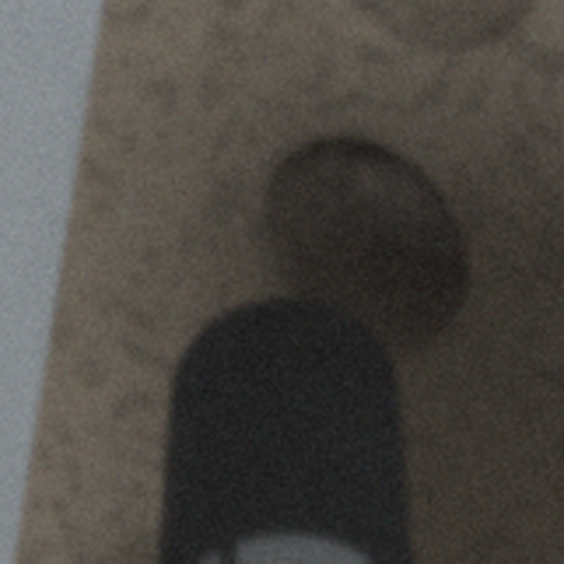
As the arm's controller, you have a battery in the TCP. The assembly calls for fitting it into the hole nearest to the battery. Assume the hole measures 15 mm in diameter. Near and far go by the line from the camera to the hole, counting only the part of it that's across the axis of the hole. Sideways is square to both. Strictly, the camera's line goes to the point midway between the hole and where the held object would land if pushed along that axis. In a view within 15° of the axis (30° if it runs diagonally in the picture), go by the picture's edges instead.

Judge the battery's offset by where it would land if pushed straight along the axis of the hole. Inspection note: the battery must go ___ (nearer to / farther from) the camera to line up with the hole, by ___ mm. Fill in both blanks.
Nearer to, 4 mm

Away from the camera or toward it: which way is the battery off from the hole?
away

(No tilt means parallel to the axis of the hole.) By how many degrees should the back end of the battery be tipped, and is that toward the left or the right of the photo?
23°, toward the left.
